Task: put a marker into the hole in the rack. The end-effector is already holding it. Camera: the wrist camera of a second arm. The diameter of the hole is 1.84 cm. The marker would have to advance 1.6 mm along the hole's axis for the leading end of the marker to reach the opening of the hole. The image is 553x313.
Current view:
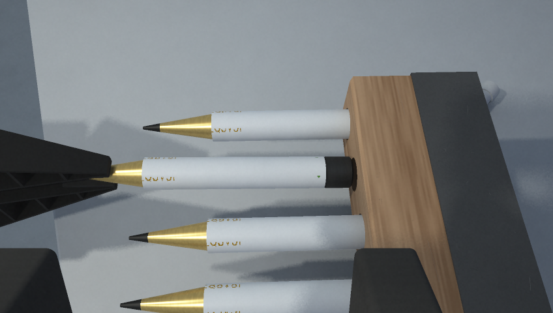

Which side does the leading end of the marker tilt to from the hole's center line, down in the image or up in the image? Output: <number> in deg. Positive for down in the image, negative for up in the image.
+1
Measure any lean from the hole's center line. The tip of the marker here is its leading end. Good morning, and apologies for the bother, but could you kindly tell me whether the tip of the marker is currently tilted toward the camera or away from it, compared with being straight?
Away
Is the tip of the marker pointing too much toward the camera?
No
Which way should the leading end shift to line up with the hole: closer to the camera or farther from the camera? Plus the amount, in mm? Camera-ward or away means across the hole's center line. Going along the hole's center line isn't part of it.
Hard to tell from this view: probably between 11.0 mm closer and 1.0 mm farther. I'd look again from closer, or from another side.
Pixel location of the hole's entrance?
(353, 174)
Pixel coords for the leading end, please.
(350, 172)
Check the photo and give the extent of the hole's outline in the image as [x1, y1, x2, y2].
[350, 157, 357, 191]
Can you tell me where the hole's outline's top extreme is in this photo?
(353, 157)
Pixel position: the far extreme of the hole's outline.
(350, 174)
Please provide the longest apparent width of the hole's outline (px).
34
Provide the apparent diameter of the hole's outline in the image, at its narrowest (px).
7
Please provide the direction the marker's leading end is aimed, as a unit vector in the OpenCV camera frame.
[1.00, 0.00, 0.07]
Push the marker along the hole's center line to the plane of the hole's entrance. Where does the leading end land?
(353, 172)
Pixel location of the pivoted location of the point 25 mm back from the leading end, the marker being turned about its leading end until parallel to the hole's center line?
(304, 173)
